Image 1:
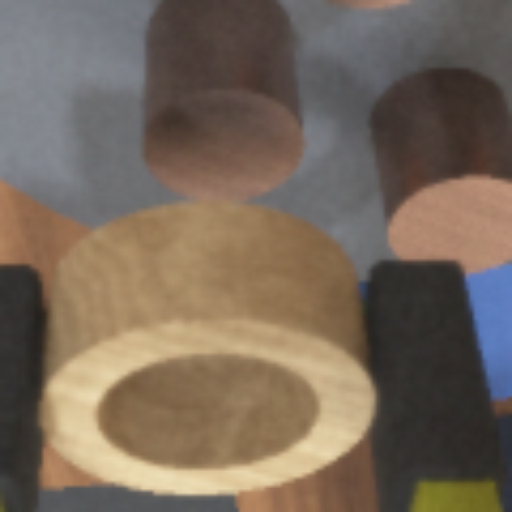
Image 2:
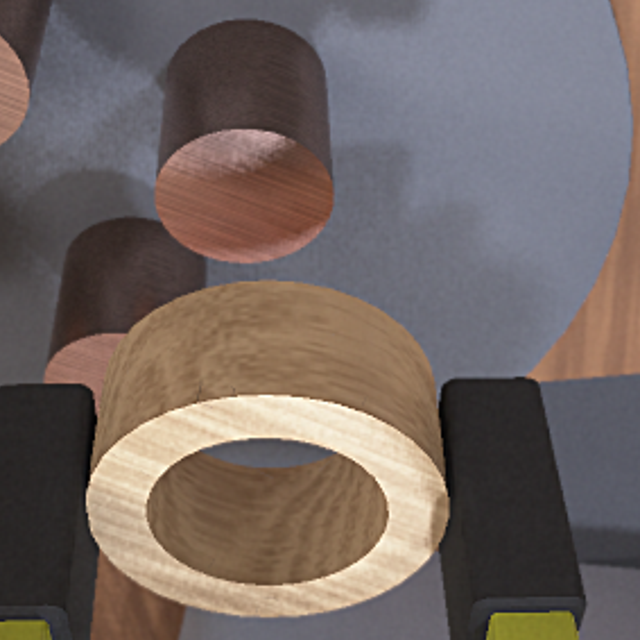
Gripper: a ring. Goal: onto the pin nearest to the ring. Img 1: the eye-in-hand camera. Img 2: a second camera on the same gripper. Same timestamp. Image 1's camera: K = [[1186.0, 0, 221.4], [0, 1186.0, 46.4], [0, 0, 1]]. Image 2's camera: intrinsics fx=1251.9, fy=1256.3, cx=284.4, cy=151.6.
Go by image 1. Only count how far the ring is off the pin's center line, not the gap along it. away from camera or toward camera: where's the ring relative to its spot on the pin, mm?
toward camera, 3.7 mm
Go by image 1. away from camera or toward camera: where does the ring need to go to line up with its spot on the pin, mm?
away from camera, 3.7 mm
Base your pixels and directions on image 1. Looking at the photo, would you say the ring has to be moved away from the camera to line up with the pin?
Yes
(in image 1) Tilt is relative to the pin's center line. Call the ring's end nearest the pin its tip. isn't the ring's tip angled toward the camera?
yes
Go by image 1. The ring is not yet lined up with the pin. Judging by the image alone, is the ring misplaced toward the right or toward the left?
Toward the left
